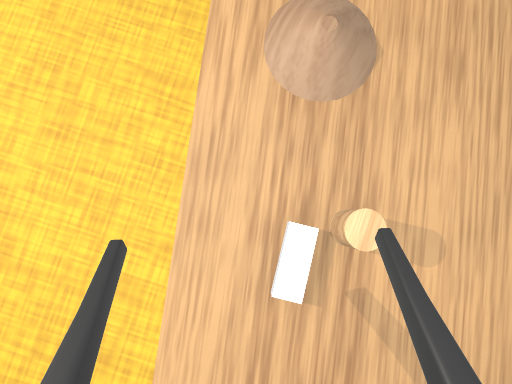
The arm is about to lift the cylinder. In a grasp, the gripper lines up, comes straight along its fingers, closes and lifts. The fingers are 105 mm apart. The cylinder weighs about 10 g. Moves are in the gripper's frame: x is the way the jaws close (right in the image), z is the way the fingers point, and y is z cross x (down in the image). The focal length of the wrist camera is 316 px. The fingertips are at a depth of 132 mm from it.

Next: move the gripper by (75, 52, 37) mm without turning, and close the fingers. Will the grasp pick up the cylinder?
Yes.

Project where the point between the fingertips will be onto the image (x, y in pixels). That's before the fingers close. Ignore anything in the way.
(372, 235)

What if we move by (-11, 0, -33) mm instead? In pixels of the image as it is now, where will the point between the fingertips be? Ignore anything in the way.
(221, 320)

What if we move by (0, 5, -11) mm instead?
(252, 268)

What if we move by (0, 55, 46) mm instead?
(251, 231)

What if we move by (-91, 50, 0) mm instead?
(81, 303)
